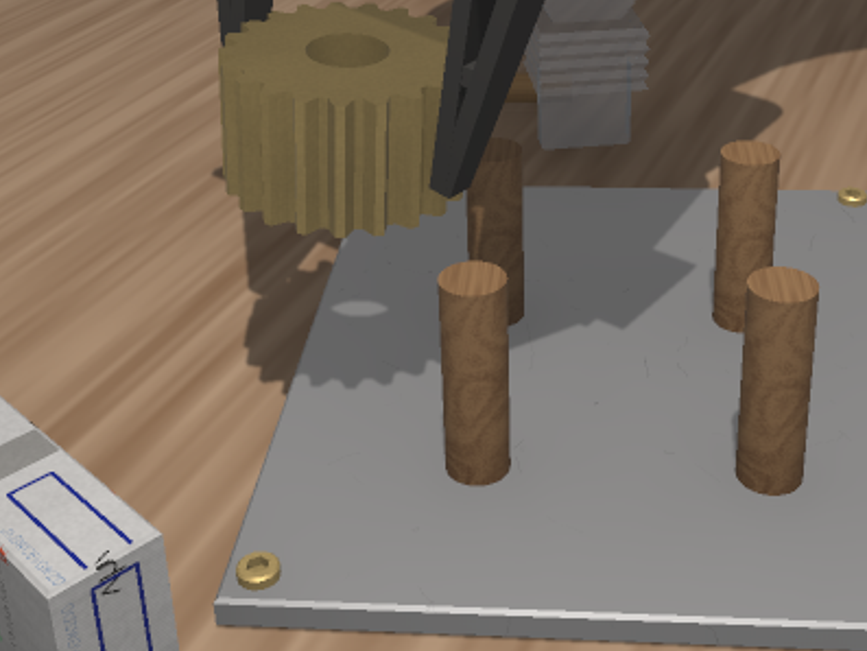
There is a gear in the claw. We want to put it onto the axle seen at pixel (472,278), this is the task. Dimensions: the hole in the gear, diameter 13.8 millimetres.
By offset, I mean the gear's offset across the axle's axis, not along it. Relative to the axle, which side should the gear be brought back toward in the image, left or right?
Right
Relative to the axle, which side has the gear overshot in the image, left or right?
Left
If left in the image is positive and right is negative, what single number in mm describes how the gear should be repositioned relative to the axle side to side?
-19.4 mm
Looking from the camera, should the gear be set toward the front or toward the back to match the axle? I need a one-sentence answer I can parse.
It should be set toward the front.
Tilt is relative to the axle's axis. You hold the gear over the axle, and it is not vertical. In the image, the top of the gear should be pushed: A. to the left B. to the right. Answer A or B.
A
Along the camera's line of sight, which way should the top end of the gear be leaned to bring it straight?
Away from the camera
